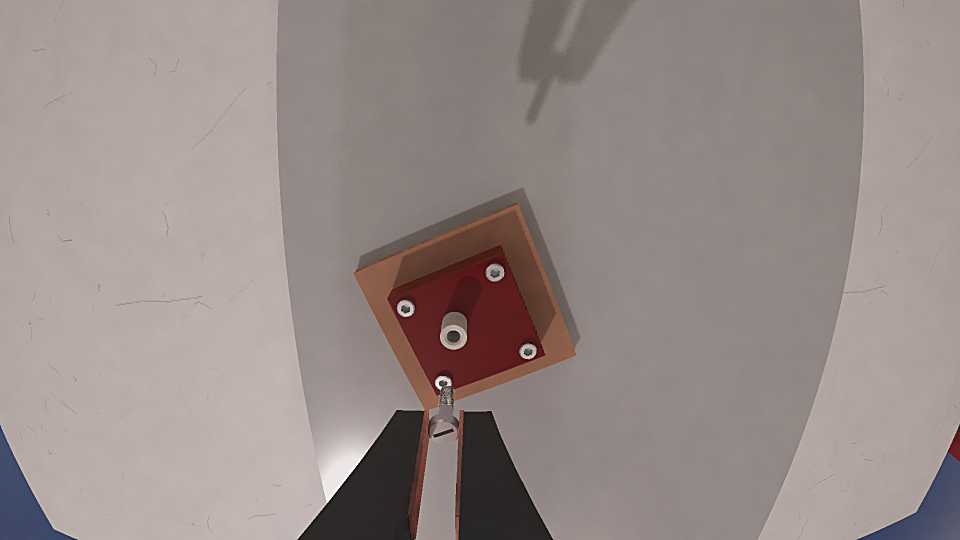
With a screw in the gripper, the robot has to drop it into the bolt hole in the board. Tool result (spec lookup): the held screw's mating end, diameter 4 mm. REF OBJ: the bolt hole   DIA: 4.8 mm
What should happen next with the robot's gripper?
It's lined up and straight, so slide it straight in.
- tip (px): [447, 391]
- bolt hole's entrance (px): [453, 337]
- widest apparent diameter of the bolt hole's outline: 14 px
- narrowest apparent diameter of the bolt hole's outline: 12 px
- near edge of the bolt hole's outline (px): [454, 331]
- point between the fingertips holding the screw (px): [444, 421]
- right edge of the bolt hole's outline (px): [460, 338]
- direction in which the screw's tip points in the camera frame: [0.00, -0.27, 0.96]
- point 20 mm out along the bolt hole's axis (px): [451, 363]
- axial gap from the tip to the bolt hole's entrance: 36.5 mm
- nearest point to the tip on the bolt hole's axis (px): [448, 391]
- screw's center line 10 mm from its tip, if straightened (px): [445, 410]
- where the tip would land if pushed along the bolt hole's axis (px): [452, 337]
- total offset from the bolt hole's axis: 0.3 mm
